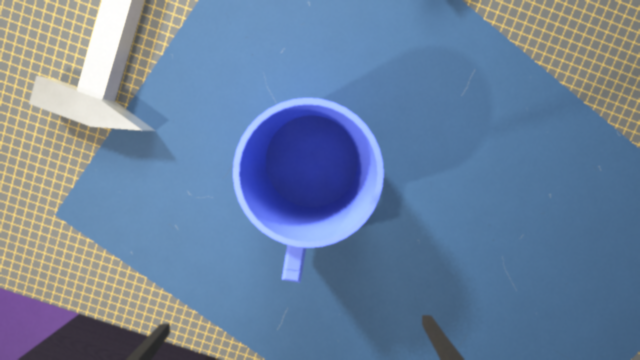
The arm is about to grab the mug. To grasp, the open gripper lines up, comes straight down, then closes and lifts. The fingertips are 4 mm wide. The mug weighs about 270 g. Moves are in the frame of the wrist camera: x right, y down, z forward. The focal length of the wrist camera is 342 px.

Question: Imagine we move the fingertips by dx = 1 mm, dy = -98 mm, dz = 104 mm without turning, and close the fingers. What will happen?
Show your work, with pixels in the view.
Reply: Open fingertips: (241, 110) and (376, 106)
Their height above the table: 66 mm
Way in: clear.
The fingers overlap it by 36 mm from their tips.
They meet a corner or a slope.
That's too steep for friction to hold.
Answer: It slips out as the fingers close.

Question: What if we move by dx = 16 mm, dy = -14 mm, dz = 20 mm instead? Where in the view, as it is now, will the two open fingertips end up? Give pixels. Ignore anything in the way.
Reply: (230, 272) and (445, 265)

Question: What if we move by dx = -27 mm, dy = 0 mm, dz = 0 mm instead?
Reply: (93, 327) and (344, 319)
